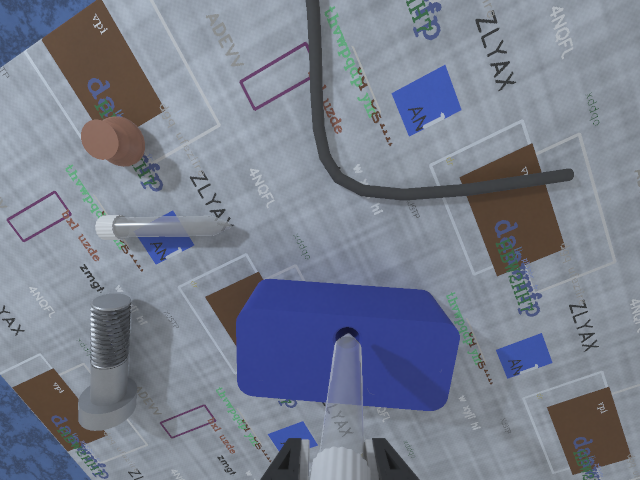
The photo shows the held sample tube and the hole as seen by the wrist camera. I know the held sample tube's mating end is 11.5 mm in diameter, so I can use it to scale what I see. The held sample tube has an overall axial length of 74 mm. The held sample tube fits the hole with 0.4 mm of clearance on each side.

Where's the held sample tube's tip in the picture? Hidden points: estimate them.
x=348, y=336
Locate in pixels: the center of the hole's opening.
x=347, y=339
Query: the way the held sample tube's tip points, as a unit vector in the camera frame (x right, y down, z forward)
[0.12, -0.19, 0.97]
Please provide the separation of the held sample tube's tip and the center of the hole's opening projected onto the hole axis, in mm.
10.4
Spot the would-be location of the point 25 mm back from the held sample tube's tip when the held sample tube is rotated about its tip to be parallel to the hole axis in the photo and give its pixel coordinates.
x=351, y=374
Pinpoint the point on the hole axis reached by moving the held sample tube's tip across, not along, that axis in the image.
x=348, y=352
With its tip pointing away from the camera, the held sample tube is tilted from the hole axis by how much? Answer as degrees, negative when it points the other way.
4
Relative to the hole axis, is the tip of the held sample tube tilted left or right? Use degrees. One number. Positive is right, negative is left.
4
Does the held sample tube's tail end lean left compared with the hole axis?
Yes
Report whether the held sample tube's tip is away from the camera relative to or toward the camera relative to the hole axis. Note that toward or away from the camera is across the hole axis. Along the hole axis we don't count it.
Toward
